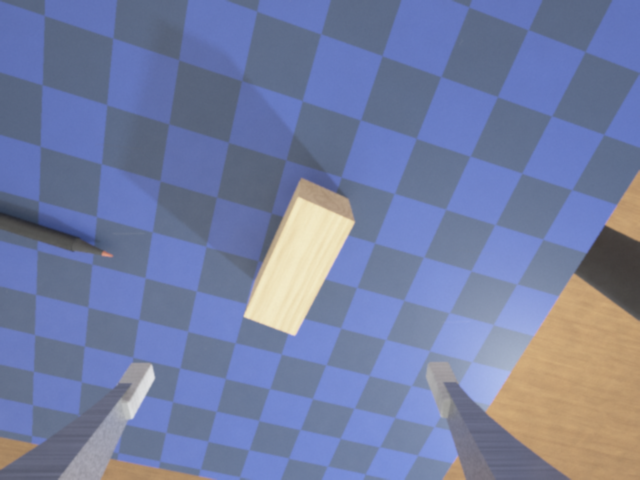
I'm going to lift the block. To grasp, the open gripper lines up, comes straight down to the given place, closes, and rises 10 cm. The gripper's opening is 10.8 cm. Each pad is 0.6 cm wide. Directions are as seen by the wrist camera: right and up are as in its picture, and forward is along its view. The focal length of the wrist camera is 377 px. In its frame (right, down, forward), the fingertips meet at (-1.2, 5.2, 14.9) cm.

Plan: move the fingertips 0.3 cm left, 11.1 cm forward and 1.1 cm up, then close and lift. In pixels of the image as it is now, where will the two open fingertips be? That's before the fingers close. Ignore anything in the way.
(220, 298) and (377, 298)

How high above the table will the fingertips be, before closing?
1.7 cm

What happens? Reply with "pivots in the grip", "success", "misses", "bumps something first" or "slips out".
success

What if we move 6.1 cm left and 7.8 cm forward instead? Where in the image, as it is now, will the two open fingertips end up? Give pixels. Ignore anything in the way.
(109, 325) and (289, 325)

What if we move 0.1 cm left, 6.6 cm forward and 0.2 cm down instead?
(202, 334) and (391, 333)
